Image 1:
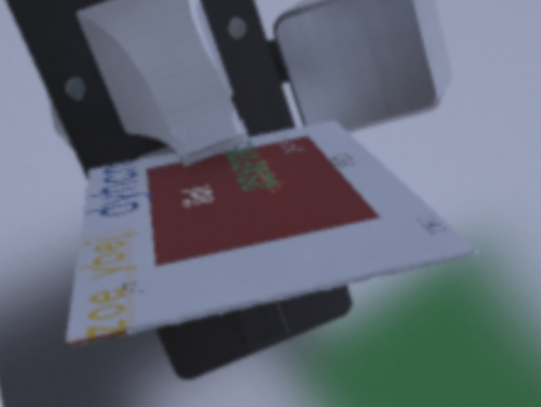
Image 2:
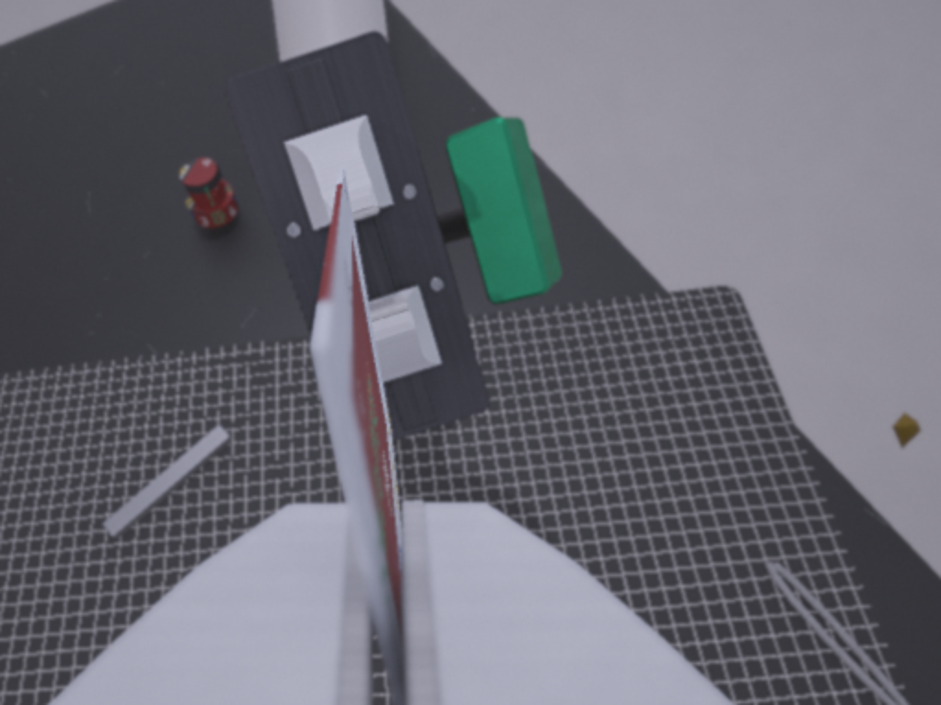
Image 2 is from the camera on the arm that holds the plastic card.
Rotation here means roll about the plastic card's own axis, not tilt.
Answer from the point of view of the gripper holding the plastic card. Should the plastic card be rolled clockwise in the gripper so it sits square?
Yes
